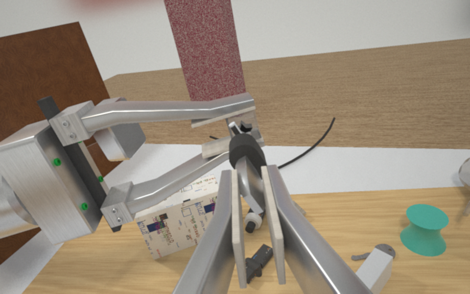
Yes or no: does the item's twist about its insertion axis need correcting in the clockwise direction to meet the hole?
Yes

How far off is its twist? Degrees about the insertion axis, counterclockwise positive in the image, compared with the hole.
+18
